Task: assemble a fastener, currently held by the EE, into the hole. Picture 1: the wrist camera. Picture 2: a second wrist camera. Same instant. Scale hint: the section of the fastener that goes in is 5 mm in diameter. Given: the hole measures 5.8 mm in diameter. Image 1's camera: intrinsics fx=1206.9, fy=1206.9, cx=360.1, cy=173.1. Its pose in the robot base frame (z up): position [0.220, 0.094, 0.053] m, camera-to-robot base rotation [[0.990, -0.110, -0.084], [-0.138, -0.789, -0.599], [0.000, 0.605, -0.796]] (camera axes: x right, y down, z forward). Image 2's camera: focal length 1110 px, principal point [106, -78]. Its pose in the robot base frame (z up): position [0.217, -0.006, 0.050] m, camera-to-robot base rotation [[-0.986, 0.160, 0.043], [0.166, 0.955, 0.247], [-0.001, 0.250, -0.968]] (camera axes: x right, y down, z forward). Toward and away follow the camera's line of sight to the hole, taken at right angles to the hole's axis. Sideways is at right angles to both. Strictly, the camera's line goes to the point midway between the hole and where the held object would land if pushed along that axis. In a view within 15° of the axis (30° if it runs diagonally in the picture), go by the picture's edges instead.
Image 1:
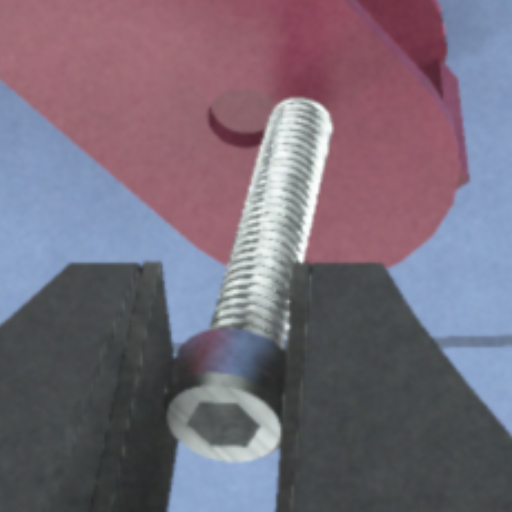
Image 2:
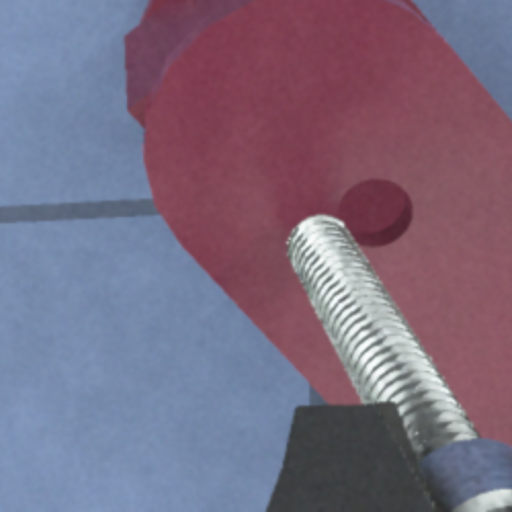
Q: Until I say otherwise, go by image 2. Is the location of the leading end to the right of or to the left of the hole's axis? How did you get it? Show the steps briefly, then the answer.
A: Leading end at [317, 243], hole at [374, 213]
Gap along the axis ≈ 2.2 mm
Pushed straight in, it lands at [312, 228]
Its miss has a component of 63.6 px to the left
Scale that way ≈ 13.08 px/mm
Offset = 63.6 / 13.08 = 4.9 mm
So: left
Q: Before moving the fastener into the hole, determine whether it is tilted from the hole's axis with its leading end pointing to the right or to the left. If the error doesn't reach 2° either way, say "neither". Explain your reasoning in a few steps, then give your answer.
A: Leading end at [317, 243]
20 mm back along its center line: [419, 420]
If it were straight, that would be at [381, 427]
The difference has a component of 38.2 px to the right
At about 17.41 px/mm, that's 38.2 / 17.41 = 2.2 mm
Its back end leans asin(2.2 / 20) = 6° that way, so its leading end points to the left
So: left
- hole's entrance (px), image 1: [243, 118]
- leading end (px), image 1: [301, 121]
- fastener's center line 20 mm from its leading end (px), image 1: [256, 299]
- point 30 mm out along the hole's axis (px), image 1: [205, 399]
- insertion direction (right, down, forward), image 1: [0.00, -0.60, 0.80]
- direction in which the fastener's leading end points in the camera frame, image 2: [-0.11, -0.23, 0.97]
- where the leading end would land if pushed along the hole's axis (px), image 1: [302, 106]
